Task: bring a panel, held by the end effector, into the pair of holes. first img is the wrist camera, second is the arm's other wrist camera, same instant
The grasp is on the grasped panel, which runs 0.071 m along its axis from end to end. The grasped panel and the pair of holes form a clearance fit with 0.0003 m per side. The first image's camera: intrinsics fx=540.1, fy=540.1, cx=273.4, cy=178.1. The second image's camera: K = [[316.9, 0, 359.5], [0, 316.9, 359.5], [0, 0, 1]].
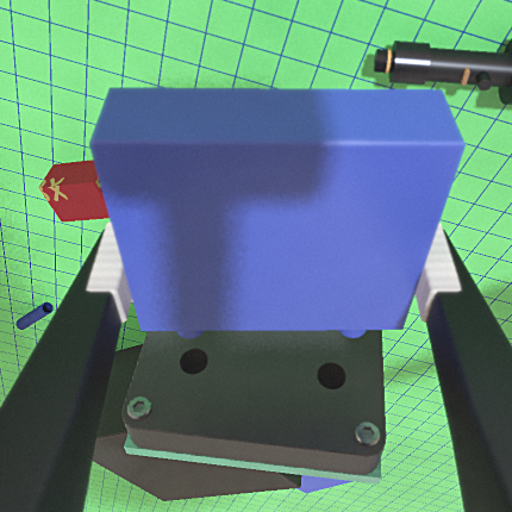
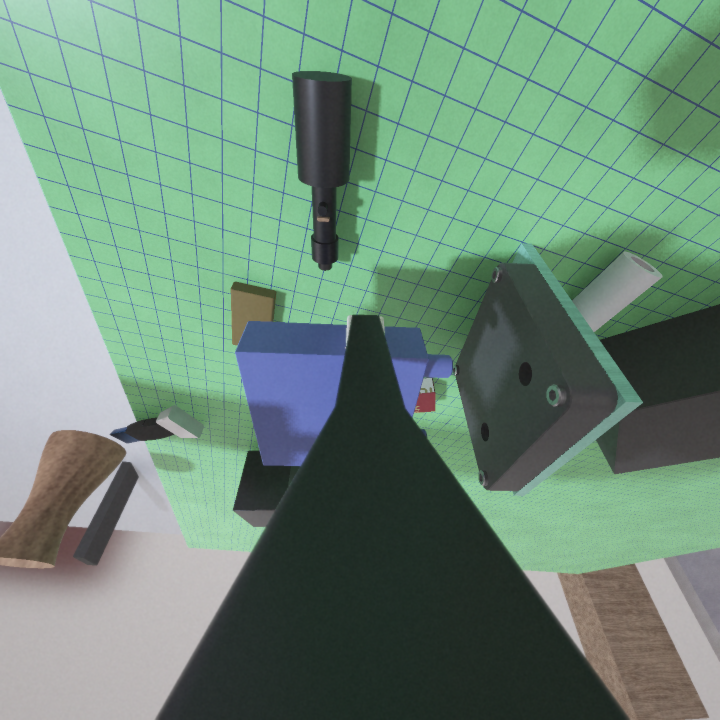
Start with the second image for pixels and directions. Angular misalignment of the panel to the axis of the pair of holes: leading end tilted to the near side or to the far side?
far side

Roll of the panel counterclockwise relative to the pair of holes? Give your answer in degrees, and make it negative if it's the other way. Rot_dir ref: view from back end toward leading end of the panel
7

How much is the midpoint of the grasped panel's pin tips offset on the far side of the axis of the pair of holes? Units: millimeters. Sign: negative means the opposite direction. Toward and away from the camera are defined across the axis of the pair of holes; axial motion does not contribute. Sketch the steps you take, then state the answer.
The second image: leading end at x=436, y=406, pair of holes at x=502, y=406
The first image: leading end at x=271, y=325, pair of holes at x=262, y=368
Let g be the gap along the axis, d the offset away from the second image's camera, and s the offset downward in the second image
s ≈ 0.8 mm
In the second image it looks 24.3 mm out along the axis: 0.9 g + 0.44 d = 24.3
In the first image it looks 2.9 mm across the axis (right is positive): -0.73 d - 0.68 s = 2.9
Solving: g = 29.3 mm, d = -4.7 mm
So: -4.7

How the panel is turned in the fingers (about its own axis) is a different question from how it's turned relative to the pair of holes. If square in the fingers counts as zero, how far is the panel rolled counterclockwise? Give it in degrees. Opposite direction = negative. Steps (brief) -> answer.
Across its leading end, its midline runs from x=434, y=399 to x=438, y=414
Square in the fingers, that would run from x=434, y=398 to x=438, y=414
So it's rolled about 1° counterclockwise
So: 1

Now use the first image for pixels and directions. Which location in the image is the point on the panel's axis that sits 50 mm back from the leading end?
x=275, y=194

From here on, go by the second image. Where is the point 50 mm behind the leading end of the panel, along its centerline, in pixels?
x=310, y=403

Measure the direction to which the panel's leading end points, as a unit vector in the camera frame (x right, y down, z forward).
[1.00, 0.03, 0.06]

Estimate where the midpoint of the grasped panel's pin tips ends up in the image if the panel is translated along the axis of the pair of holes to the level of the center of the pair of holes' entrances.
x=508, y=408

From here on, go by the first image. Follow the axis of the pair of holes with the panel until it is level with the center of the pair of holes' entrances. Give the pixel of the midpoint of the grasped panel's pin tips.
x=271, y=379
